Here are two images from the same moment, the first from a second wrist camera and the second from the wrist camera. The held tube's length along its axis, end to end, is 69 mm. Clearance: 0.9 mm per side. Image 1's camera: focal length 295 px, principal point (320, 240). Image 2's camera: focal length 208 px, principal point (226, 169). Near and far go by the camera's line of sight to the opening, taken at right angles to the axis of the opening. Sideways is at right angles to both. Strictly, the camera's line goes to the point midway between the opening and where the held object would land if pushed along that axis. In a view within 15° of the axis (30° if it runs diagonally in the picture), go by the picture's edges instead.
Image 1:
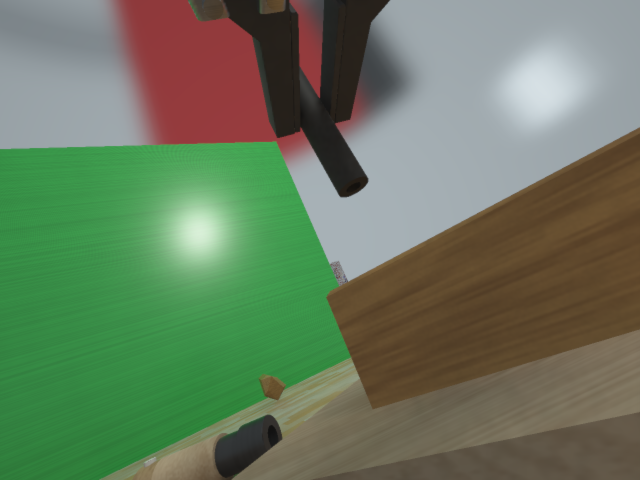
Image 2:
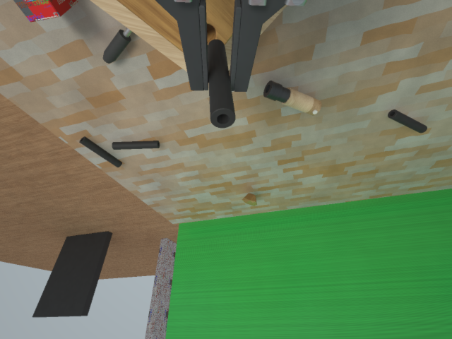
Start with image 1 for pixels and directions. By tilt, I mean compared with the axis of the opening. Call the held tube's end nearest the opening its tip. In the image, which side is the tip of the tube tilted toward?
Right

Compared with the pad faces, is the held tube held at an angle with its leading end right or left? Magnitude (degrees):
right, 3°

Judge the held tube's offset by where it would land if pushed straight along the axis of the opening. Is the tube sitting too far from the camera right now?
No

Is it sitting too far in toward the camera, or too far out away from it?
Too far in toward the camera

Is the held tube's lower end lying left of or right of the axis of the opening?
left

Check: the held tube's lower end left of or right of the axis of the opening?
left

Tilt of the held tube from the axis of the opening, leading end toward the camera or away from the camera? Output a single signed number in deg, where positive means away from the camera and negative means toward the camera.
1
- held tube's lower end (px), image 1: (353, 187)
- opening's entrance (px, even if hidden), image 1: (410, 267)
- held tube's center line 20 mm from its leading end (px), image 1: (328, 144)
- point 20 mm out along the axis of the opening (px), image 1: (384, 217)
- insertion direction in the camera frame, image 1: [0.38, 0.87, -0.32]
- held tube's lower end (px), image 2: (216, 48)
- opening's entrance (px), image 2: (207, 34)
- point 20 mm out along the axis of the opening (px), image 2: (206, 46)
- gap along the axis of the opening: 32.9 mm
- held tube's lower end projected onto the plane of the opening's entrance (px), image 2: (216, 28)
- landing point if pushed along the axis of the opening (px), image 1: (396, 271)

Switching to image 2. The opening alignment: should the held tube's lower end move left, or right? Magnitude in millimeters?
left, 6.8 mm

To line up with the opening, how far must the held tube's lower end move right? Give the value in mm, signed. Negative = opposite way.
-6.8
